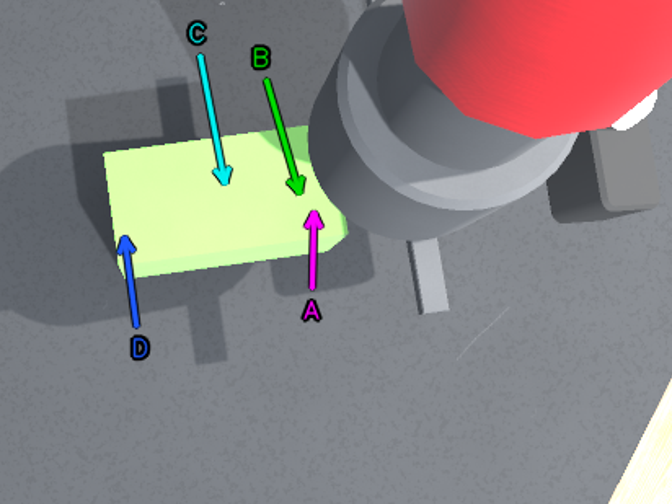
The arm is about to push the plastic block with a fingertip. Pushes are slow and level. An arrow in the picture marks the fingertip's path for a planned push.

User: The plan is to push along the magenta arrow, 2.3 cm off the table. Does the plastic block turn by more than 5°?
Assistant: Yes.
